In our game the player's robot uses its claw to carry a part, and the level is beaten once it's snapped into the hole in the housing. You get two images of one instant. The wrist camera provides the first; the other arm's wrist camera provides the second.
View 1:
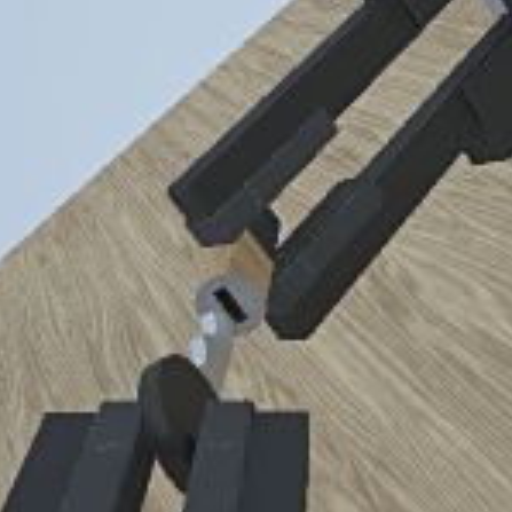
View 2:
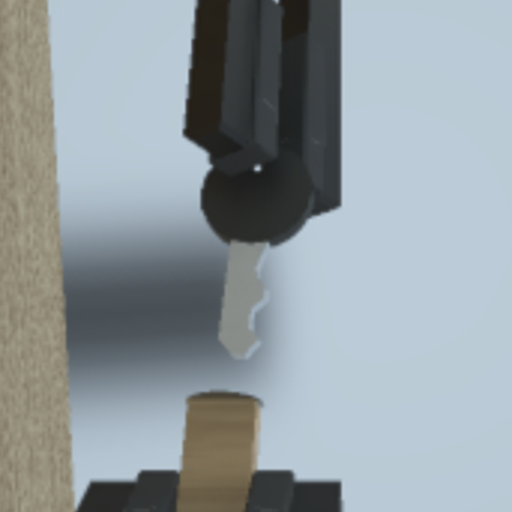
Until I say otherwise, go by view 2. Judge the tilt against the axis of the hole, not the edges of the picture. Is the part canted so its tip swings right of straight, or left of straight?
Left

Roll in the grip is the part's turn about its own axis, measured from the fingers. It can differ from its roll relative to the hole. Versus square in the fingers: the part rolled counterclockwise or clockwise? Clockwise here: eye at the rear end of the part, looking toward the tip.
Counterclockwise

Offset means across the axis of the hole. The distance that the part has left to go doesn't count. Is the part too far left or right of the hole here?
right

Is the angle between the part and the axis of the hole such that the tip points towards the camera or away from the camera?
Away
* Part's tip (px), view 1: [218, 321]
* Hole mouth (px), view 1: [230, 305]
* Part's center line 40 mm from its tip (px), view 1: [182, 450]
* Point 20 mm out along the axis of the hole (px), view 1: [216, 363]
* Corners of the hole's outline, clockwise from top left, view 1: [212, 293], [224, 286], [249, 317], [236, 324]
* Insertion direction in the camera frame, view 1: [0.01, -0.35, 0.94]
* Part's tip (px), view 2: [239, 356]
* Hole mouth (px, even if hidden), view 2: [225, 403]
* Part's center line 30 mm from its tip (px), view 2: [255, 211]
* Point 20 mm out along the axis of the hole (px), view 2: [233, 300]
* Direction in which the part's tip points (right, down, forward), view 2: [-0.04, 0.90, -0.44]
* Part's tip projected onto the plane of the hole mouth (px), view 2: [236, 403]
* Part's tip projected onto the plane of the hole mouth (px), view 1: [224, 297]

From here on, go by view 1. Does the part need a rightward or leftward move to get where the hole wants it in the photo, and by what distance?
Rightward, 1.4 mm

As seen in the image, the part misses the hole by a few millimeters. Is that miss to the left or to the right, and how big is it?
To the left, 1.4 mm

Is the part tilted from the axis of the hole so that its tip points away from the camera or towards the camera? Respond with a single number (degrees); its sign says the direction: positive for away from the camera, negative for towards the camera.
+3

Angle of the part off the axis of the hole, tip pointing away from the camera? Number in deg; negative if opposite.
+3

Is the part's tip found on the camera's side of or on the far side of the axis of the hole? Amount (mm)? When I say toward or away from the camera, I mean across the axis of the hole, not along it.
Camera's side, 1.3 mm
